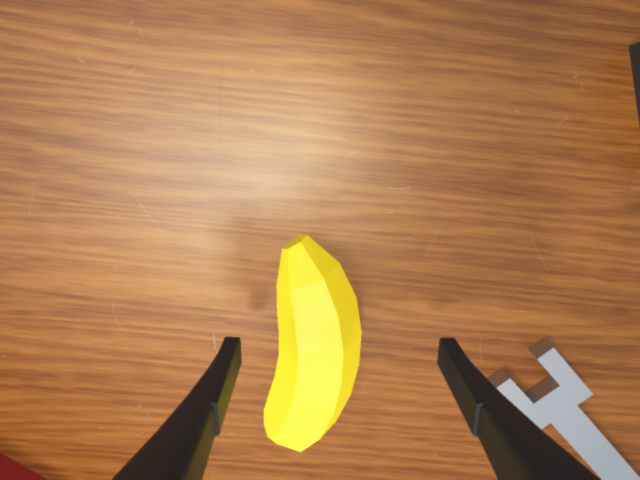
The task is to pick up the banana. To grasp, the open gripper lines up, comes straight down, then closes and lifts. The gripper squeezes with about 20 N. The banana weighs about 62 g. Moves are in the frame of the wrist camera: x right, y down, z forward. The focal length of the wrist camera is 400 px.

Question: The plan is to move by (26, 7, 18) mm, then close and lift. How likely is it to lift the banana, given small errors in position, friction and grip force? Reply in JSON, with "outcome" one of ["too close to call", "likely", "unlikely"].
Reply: {"outcome": "unlikely"}

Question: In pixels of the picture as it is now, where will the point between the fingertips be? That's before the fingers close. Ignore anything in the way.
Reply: (397, 355)

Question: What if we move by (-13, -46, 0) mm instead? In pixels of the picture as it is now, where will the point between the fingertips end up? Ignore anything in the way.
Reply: (306, 232)

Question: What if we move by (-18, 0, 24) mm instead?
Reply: (297, 335)

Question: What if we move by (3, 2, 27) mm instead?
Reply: (344, 338)

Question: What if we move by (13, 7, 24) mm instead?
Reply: (365, 352)

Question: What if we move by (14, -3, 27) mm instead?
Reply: (367, 328)
